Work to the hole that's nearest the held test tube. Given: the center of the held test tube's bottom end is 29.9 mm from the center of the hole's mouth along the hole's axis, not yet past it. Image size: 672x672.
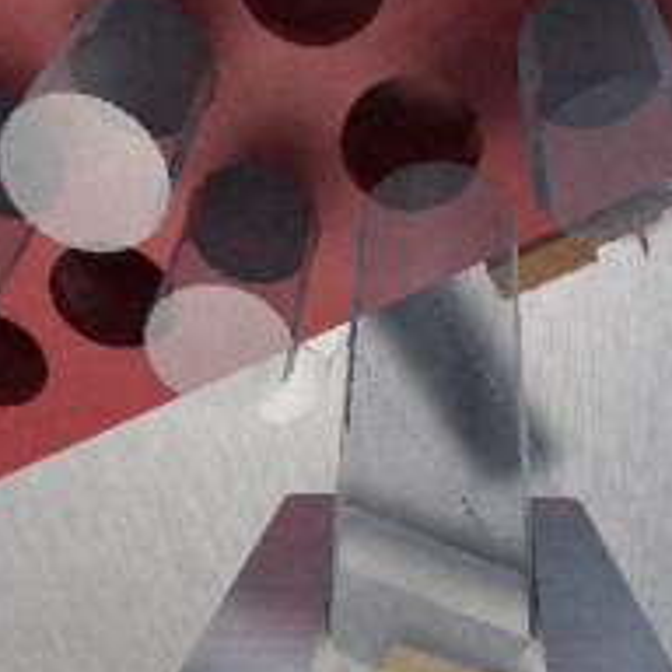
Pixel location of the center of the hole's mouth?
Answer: (411, 146)
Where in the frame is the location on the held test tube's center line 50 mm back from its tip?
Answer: (432, 479)
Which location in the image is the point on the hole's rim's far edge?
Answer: (409, 211)
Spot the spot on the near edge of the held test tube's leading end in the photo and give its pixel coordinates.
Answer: (440, 164)
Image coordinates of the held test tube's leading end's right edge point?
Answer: (507, 226)
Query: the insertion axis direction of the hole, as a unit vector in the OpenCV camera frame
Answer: [0.04, -0.69, 0.73]
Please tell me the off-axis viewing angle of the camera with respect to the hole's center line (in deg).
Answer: 25 degrees
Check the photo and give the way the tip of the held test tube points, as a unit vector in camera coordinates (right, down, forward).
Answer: [0.04, -0.80, 0.60]
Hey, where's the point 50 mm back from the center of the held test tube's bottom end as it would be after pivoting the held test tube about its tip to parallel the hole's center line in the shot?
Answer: (433, 430)
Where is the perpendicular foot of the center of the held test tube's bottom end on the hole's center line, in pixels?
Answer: (406, 231)
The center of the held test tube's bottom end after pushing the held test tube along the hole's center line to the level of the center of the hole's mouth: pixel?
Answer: (438, 139)
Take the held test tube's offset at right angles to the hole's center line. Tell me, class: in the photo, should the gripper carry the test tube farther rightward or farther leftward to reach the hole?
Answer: It should carry it farther leftward.
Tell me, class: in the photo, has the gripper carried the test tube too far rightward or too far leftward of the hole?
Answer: It has carried it too far rightward.
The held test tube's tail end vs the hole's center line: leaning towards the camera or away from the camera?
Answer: away
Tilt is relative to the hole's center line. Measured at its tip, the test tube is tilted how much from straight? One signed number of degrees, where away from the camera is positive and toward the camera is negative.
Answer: -10°
